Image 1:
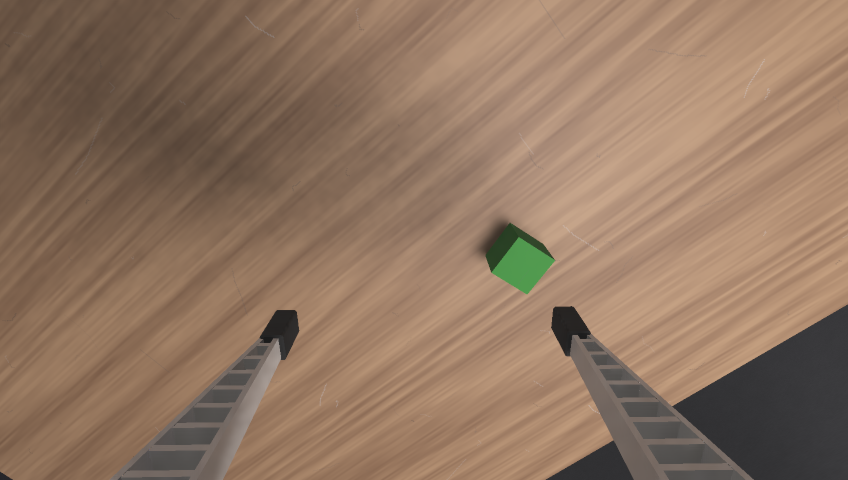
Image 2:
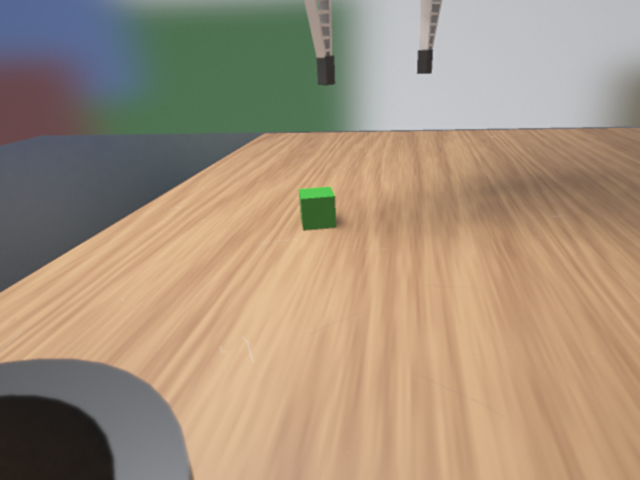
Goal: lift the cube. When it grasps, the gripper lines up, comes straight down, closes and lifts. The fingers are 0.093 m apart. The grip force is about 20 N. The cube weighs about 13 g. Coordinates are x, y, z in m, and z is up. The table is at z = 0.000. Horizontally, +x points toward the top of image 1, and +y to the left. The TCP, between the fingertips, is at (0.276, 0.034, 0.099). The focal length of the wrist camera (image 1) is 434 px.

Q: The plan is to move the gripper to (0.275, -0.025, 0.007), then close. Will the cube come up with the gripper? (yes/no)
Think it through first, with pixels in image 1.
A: Open fingertips: (447, 237) and (611, 235)
Their height above the table: 0.007 m
Way in: clear.
The fingers overlap it by 0.018 m from their tips.
They meet a corner or a slope.
That's too steep for friction to hold.
Answer: no

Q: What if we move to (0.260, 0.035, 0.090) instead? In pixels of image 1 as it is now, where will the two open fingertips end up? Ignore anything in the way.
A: (307, 344) and (540, 341)

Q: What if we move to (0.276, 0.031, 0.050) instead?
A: (333, 266) and (530, 263)

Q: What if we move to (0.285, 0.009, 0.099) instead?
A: (366, 299) and (625, 296)

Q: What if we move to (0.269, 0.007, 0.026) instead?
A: (387, 260) and (563, 257)
